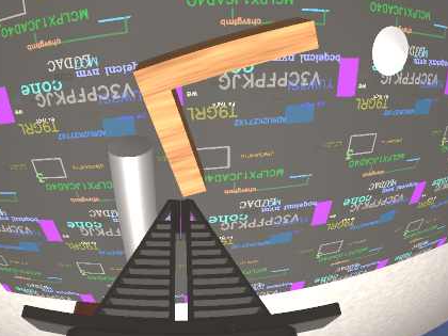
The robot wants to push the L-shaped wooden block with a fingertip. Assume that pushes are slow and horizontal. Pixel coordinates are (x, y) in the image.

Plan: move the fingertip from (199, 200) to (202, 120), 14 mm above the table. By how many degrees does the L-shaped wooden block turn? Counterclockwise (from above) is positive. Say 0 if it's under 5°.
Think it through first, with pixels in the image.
In the image, it goes mostly up.
The center of mass is at (204, 90).
The push's line passes through the center of mass.
Pushing up, through the center of mass, slides it with almost no turn.
Answer: 0
